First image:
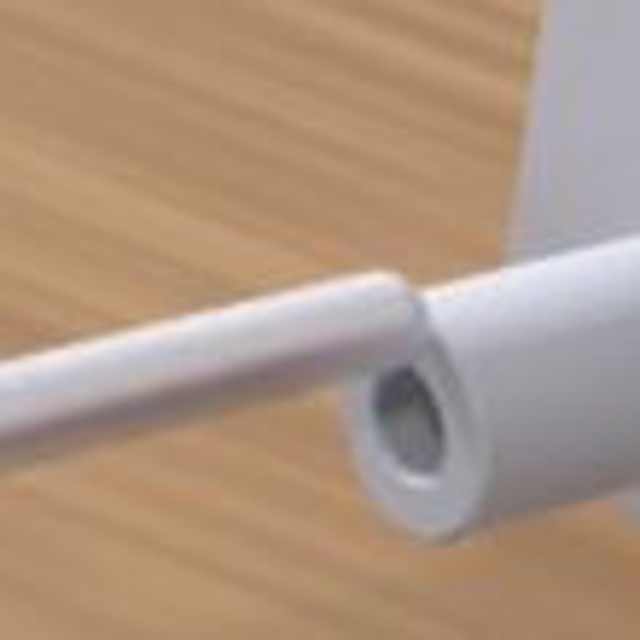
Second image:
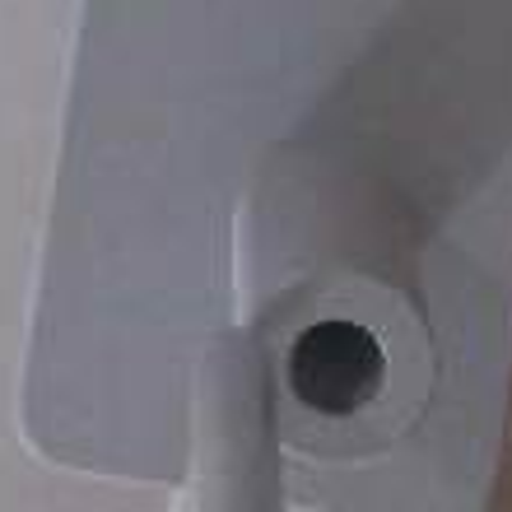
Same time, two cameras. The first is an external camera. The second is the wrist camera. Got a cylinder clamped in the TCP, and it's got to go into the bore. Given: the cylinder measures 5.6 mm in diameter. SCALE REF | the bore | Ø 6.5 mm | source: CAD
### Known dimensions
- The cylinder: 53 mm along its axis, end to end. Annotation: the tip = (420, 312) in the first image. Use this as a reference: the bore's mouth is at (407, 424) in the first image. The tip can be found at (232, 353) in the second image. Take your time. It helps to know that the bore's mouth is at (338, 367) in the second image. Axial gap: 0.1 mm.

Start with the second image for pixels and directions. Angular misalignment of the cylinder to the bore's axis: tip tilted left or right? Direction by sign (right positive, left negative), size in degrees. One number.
0
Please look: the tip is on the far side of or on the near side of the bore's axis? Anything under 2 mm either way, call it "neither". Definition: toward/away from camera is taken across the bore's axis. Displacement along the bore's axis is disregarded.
neither
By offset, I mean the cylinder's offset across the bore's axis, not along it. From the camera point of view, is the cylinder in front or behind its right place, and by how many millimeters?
In front, 2 mm
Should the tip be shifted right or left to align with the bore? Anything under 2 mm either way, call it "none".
Right
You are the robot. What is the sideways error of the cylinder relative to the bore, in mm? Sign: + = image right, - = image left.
-7 mm
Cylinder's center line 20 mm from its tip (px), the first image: (99, 394)
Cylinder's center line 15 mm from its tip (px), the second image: (235, 464)
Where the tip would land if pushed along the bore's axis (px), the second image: (232, 352)
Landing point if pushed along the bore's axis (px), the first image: (422, 311)
